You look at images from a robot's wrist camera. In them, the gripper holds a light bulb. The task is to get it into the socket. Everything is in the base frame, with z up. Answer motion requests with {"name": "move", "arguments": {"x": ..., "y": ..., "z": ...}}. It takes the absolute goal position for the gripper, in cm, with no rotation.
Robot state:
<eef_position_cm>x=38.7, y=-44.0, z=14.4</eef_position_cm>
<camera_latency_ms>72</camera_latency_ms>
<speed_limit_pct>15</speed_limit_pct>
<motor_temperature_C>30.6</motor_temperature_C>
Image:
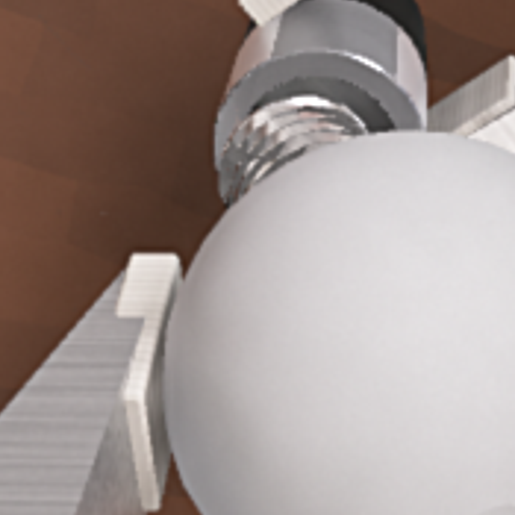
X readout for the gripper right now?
38.7 cm
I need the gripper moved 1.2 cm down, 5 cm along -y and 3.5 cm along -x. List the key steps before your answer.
Now at x=38.7, y=-44.0, z=14.4
Move by x=-3.5, y=-5.0, z=-1.2
x: 38.7 - 3.5 = 35.2
y: -44.0 - 5.0 = -49.0
z: 14.4 - 1.2 = 13.2
Answer: {"name": "move", "arguments": {"x": 35.2, "y": -49.0, "z": 13.2}}
